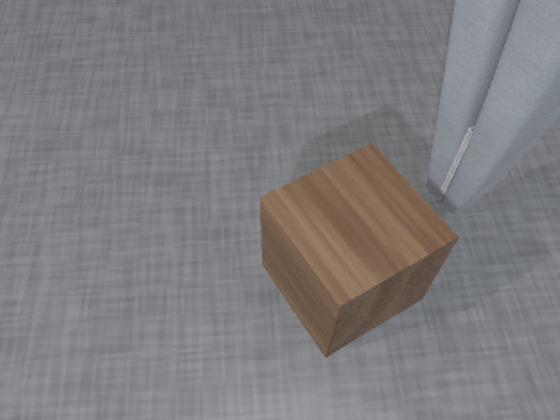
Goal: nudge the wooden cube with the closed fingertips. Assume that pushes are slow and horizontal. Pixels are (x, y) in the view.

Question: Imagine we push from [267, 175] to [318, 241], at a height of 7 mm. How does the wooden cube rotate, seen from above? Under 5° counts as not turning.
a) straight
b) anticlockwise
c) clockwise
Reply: a

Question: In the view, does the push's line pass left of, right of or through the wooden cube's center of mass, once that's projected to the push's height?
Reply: Through it

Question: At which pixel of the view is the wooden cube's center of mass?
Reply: [348, 252]
